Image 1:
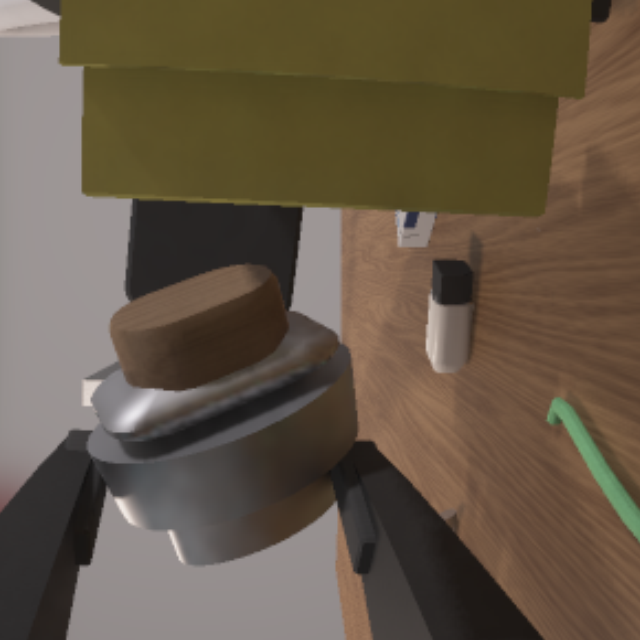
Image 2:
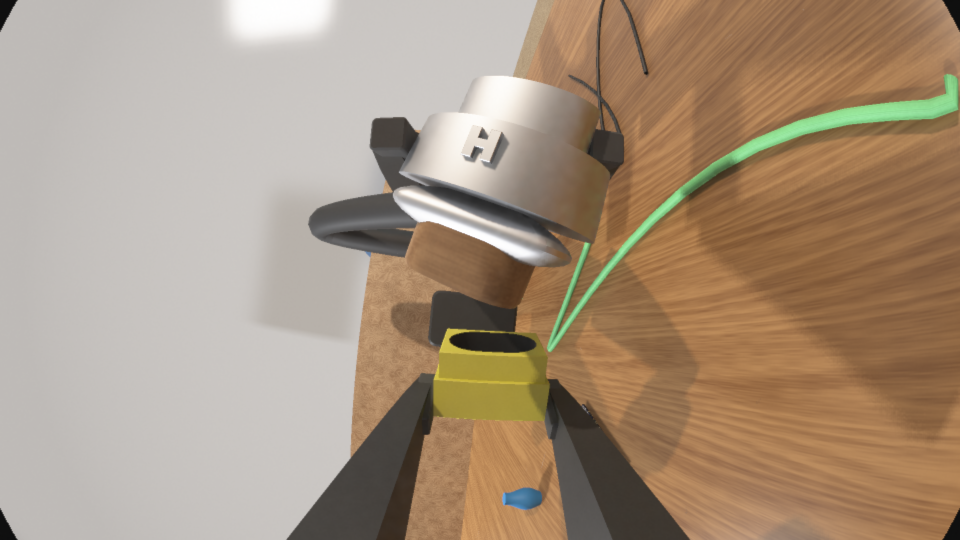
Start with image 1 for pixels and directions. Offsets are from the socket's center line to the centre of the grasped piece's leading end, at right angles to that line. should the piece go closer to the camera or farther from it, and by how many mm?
closer to the camera, 42.4 mm

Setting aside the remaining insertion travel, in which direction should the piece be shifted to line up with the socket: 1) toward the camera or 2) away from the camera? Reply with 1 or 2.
1

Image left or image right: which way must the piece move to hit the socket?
Image right

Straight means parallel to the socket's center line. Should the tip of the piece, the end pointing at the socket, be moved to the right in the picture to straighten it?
Yes

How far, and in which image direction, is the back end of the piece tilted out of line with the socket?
18° to the right
